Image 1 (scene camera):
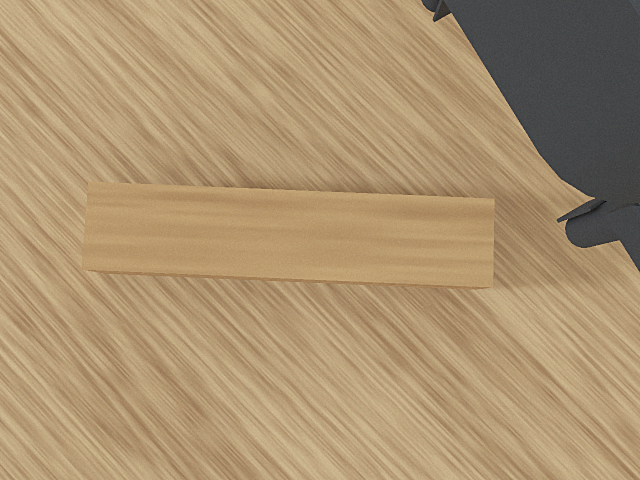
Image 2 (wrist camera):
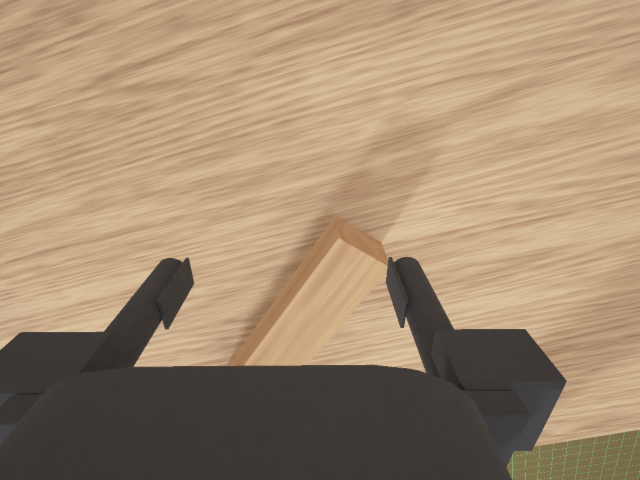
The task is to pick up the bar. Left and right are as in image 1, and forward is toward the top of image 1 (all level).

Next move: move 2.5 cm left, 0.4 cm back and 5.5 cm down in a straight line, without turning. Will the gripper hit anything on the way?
Yes.
